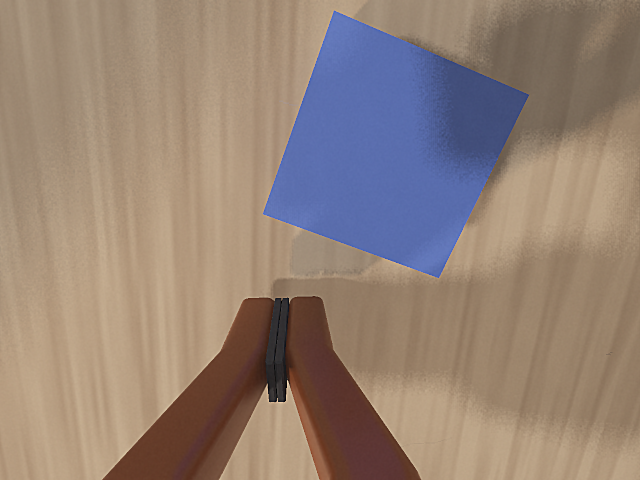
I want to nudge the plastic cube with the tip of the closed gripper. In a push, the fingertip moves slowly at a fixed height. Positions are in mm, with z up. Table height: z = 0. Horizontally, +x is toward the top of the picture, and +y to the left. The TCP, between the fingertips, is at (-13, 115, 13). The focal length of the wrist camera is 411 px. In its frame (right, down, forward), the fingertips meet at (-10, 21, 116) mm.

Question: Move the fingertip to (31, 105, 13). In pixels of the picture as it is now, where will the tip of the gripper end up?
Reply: (320, 155)

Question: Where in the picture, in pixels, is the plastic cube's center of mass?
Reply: (376, 149)

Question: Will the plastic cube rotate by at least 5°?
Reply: Yes.
